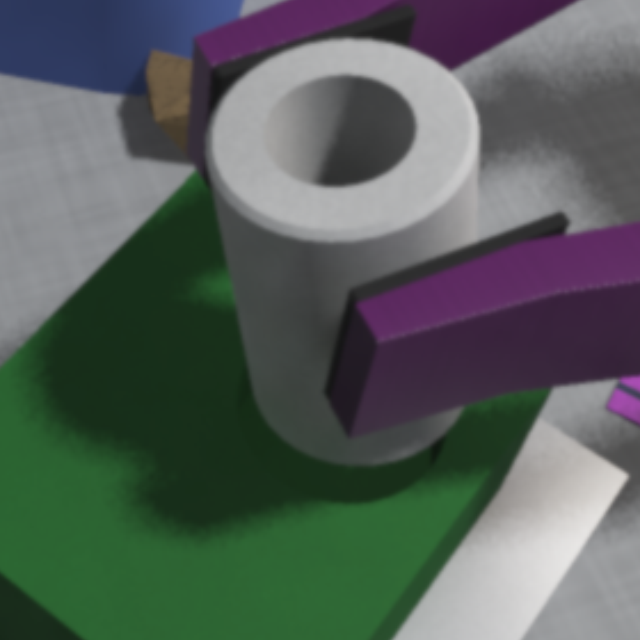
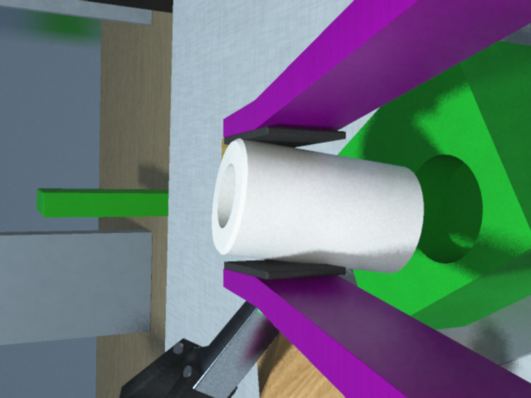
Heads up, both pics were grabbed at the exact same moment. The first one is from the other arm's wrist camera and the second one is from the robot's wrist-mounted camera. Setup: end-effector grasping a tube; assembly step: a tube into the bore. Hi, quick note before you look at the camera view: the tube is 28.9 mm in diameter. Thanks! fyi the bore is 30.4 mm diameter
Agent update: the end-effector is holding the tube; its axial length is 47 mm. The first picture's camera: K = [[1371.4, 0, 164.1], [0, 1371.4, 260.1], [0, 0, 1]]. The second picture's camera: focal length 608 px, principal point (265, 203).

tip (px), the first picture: (360, 369)
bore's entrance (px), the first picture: (342, 405)
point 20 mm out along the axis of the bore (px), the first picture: (361, 333)
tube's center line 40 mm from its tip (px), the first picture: (342, 170)
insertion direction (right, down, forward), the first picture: [-0.02, 0.56, 0.83]
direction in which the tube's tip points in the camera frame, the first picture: [0.16, 0.61, 0.78]
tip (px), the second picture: (393, 219)
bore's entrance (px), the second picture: (441, 208)
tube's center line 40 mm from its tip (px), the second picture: (251, 199)
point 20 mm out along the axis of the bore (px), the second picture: (383, 209)
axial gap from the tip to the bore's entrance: 15.9 mm
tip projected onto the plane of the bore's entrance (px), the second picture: (439, 218)
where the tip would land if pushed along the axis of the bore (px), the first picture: (345, 424)
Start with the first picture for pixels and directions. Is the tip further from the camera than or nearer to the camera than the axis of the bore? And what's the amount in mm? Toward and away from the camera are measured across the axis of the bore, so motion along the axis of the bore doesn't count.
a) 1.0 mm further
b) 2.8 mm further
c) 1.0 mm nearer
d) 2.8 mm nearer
d
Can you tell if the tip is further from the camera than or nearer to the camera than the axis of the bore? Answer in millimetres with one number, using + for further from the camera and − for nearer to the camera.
-2.8
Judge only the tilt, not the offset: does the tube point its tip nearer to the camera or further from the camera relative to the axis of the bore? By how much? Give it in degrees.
nearer, 0.8°
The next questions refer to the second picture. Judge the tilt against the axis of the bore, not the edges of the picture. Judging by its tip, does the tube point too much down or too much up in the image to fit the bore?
down
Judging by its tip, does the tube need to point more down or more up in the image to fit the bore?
up
